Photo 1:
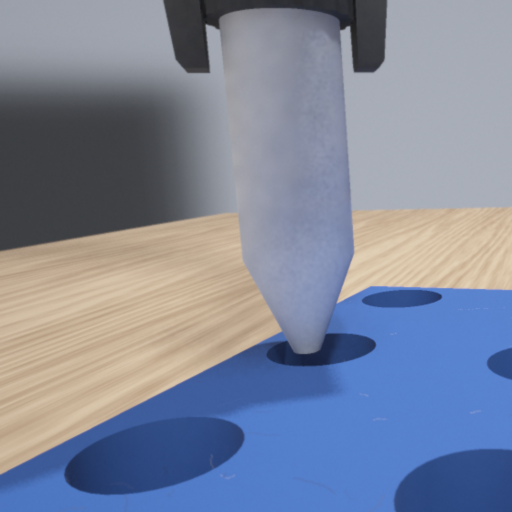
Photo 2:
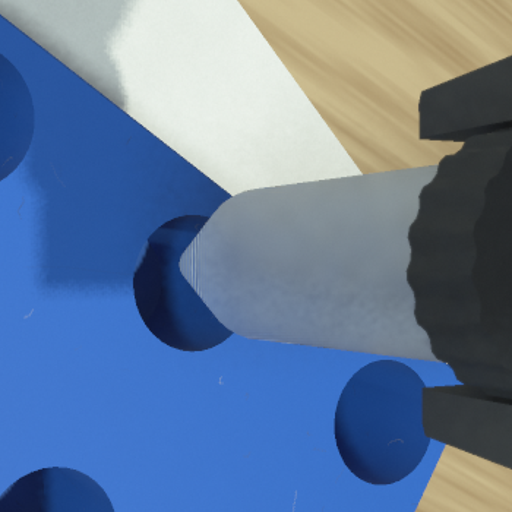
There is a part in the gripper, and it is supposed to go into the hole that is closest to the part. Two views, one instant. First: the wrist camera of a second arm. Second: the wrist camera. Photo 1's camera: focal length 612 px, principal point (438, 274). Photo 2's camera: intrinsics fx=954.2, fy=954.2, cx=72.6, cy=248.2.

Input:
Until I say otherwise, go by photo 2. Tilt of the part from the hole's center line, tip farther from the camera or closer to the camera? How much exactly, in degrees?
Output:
0°
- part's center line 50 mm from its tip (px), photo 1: (291, 159)
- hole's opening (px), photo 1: (322, 348)
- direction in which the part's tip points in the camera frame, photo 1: [0.04, 0.98, 0.18]
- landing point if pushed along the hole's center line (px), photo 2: (193, 264)
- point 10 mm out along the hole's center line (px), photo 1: (319, 312)
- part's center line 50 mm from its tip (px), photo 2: (348, 263)
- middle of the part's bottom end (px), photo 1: (307, 349)
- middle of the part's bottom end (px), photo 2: (193, 264)
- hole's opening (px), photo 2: (194, 283)
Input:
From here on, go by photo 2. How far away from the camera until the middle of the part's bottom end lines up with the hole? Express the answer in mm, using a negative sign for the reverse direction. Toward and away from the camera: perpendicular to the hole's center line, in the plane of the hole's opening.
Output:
0.2
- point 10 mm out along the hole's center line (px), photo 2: (219, 283)
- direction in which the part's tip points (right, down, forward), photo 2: [-0.39, 0.02, 0.92]
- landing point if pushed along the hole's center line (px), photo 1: (307, 350)
